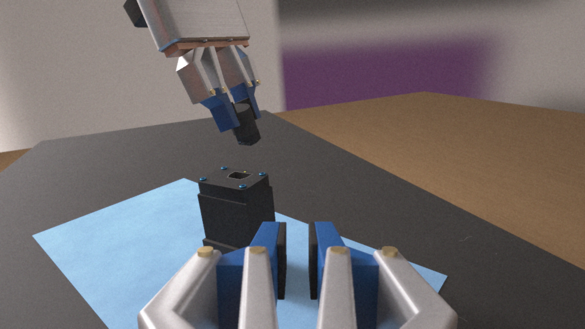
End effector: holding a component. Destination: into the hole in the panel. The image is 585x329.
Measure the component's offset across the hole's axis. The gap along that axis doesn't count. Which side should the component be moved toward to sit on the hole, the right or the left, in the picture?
left
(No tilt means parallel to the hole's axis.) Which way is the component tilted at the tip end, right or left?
Right
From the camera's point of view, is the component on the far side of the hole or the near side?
The far side
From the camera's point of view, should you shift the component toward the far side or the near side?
The near side
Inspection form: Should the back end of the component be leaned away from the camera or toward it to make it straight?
The back end should be leaned 13° away from the camera.
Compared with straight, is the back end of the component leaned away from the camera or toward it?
Toward the camera
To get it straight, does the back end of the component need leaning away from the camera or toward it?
Away from the camera
